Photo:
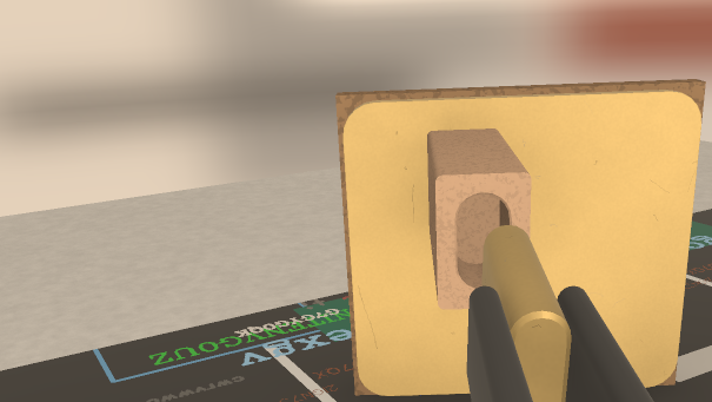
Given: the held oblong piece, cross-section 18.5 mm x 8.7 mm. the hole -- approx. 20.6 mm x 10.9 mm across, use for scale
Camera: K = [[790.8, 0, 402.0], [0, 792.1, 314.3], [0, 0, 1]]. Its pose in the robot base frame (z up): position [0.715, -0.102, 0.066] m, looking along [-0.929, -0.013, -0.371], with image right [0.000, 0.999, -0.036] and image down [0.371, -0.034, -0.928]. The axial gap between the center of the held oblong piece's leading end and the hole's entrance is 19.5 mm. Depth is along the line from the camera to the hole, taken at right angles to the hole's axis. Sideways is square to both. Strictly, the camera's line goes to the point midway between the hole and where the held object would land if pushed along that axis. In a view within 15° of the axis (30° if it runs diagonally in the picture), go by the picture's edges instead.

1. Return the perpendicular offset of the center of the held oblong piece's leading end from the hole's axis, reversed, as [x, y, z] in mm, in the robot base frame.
[0.0, -2.3, -0.3]

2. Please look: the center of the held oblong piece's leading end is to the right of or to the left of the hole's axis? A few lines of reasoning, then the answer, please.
Tip at (505, 271), hole at (483, 243)
Gap along the axis ≈ 19.5 mm
Pushed straight in, it lands at (494, 241)
Its miss has a component of 11.0 px to the right
Scale that way ≈ 4.83 px/mm
Offset = 11.0 / 4.83 = 2.3 mm
Answer: Right

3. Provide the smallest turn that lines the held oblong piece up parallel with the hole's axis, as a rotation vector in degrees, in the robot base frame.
[0, -2, 0]

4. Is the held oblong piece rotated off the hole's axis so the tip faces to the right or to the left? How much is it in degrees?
Right, 1°

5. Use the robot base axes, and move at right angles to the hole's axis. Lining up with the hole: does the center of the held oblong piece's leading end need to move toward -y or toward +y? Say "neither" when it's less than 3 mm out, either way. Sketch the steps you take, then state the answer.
Move to the right ≈ -2.3 mm, along [0.00, 0.95, 0.32]
Move further from the camera ≈ -0.4 mm, along [0.00, 0.32, -0.95]
y: -2.3 × 0.95 + -0.4 × 0.32 = -2.3 mm
Answer: neither

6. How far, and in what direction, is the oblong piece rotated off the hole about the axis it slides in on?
2 degrees clockwise

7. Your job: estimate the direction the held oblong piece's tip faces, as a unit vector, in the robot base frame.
[-1.00, 0.01, 0.04]

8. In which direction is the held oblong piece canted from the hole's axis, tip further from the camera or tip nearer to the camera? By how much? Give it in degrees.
Nearer, 2°
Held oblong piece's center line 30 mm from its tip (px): (528, 342)
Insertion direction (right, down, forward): [0.00, -0.37, 0.93]
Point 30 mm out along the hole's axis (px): (499, 293)
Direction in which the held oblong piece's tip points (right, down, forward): [0.00, -0.41, 0.91]
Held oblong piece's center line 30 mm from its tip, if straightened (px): (529, 335)
